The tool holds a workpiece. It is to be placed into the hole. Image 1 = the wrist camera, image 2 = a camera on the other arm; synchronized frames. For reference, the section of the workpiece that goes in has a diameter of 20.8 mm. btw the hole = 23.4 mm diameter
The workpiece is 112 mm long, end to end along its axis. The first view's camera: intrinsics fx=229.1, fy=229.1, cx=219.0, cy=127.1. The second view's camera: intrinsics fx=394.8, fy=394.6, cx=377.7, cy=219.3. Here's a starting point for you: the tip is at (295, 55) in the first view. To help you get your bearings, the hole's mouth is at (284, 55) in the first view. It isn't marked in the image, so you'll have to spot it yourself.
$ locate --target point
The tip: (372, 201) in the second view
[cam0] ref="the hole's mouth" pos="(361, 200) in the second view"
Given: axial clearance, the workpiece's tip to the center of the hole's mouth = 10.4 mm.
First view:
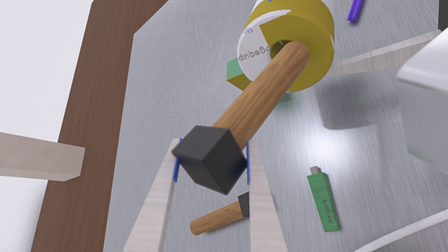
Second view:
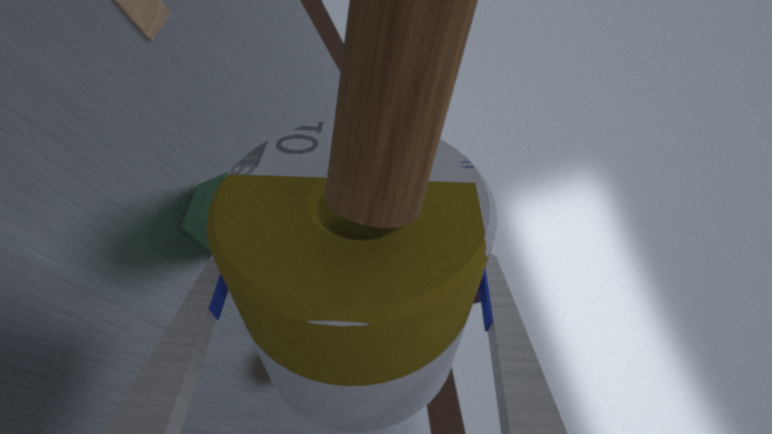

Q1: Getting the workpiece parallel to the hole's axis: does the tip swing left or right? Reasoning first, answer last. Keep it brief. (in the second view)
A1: Tip at (372, 201)
30 mm back along its center line: (402, 54)
If it were straight, that would be at (372, 66)
The difference has a component of 31.8 px right
At about 5.91 px/mm, that's 31.8 / 5.91 = 5.4 mm
Its back end leans asin(5.4 / 30) = 10° that way, so its tip points left
So: Right
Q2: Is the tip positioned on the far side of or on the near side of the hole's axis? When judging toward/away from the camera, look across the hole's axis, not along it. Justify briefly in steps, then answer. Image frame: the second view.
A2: The second view: tip at (372, 201), hole at (361, 200)
The first view: tip at (295, 55), hole at (284, 55)
Let g be the gap along the axis, d the offset away from the second view's camera, and s the offset to the right in the second view
s ≈ 2.5 mm
In the second view it looks -0.2 mm out along the axis: 0.73 g + 0.69 d - 0.01 s = -0.2
In the first view it looks 7.7 mm across the axis (right is positive): -0.82 d - 0.57 s = 7.7
Solving: g = 10.3 mm, d = -11.1 mm
So: Near side
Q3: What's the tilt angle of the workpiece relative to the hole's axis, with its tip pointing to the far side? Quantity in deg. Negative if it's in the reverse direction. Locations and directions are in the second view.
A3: -15
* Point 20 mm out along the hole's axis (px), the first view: (280, 71)
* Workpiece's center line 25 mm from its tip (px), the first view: (280, 74)
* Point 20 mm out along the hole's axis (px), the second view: (359, 133)
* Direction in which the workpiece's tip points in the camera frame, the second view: [-0.18, 0.84, 0.51]
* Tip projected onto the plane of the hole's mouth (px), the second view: (372, 233)
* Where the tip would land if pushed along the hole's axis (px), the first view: (297, 47)
